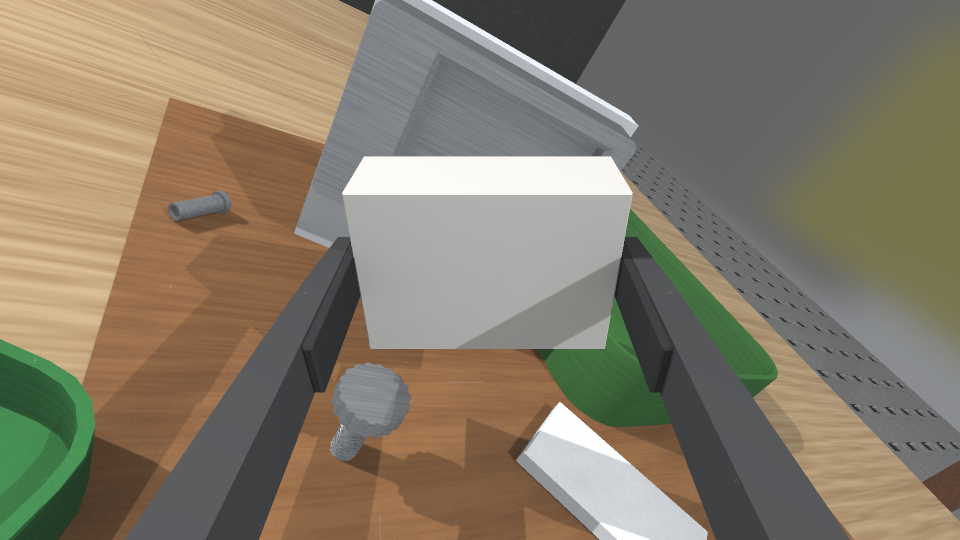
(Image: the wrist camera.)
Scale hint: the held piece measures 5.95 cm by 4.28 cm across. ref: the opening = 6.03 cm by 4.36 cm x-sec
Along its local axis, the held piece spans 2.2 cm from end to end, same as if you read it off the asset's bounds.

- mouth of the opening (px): [494, 167]
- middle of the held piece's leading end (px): [487, 233]
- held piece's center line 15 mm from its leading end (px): [487, 263]
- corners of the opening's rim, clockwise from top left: [440, 61], [605, 152], [537, 252], [387, 182]
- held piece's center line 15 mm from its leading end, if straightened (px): [487, 263]
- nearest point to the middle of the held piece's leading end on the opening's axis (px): [496, 227]
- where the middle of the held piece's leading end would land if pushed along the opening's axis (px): [487, 172]
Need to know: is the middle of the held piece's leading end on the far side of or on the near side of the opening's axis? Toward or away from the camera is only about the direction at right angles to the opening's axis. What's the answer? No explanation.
far side
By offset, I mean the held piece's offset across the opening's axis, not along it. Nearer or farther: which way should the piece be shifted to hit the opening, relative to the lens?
Nearer
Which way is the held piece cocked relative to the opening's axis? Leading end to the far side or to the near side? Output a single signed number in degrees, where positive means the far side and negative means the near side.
0
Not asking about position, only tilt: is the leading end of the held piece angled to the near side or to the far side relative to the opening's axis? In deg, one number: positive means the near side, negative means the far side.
0
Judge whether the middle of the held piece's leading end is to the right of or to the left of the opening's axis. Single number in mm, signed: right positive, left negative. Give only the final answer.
-2
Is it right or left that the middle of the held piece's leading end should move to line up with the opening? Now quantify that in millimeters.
right, 2 mm
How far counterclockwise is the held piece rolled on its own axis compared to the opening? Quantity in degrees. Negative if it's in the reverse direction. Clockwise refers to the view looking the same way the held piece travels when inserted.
28
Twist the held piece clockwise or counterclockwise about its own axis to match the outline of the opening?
clockwise
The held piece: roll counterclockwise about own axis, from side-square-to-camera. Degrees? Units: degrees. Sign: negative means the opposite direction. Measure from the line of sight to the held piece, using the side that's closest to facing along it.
0
